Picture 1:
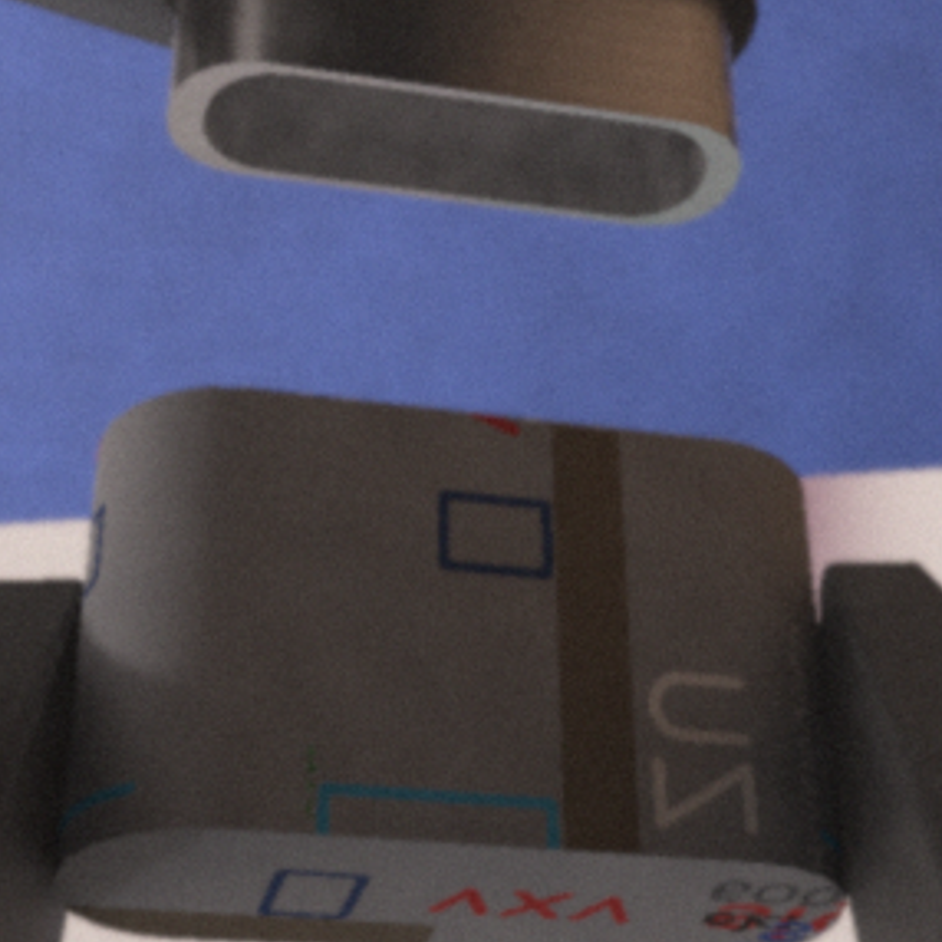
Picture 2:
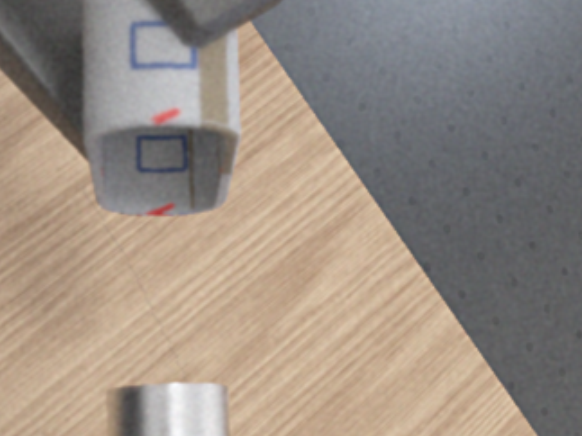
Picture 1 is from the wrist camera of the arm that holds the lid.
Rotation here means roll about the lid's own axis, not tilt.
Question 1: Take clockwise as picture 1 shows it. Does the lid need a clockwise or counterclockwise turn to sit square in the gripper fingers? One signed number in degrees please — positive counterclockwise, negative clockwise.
13

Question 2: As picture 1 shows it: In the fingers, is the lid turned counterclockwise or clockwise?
Clockwise

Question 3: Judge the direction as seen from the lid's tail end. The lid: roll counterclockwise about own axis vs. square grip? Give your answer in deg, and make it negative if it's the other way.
-13

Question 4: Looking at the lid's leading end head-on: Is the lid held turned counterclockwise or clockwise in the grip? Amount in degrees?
Counterclockwise, 13°

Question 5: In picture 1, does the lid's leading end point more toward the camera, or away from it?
Away
